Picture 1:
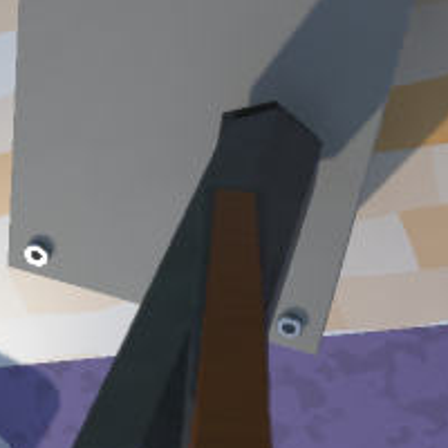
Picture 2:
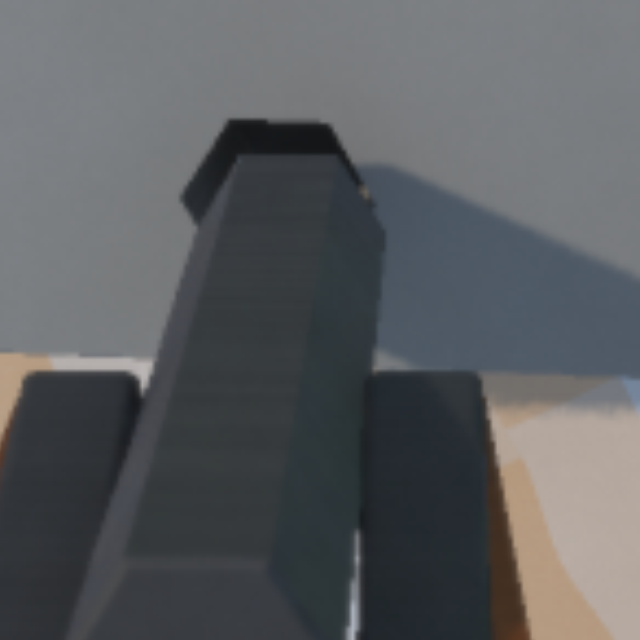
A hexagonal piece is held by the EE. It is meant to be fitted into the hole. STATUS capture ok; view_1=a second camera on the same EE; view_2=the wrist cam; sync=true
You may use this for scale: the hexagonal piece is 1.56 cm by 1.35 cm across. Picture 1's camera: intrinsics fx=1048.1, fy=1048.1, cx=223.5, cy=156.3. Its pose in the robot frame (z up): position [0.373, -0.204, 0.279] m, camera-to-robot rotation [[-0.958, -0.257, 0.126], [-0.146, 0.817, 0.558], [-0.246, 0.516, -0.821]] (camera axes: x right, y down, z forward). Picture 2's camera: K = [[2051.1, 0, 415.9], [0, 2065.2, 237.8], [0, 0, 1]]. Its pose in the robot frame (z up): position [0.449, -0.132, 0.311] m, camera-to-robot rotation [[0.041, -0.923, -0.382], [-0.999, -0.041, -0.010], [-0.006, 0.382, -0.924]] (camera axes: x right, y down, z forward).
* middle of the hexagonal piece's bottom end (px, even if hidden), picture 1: (272, 152)
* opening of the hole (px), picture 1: (265, 148)
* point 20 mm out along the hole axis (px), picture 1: (232, 227)
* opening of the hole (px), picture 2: (277, 201)
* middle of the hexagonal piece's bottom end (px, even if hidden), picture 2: (291, 230)
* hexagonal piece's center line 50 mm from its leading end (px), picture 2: (225, 552)
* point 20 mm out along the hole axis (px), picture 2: (259, 301)
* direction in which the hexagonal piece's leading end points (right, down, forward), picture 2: [0.02, -0.38, 0.92]
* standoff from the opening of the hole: 2.6 mm
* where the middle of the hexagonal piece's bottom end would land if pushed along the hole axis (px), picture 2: (293, 218)
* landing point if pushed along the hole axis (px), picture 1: (276, 143)
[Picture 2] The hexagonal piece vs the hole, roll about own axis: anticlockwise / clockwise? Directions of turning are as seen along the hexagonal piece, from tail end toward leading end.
anticlockwise
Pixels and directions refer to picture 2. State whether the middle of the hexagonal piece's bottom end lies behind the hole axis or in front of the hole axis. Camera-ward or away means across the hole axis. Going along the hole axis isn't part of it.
behind
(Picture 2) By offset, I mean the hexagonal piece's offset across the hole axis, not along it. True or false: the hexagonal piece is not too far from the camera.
False
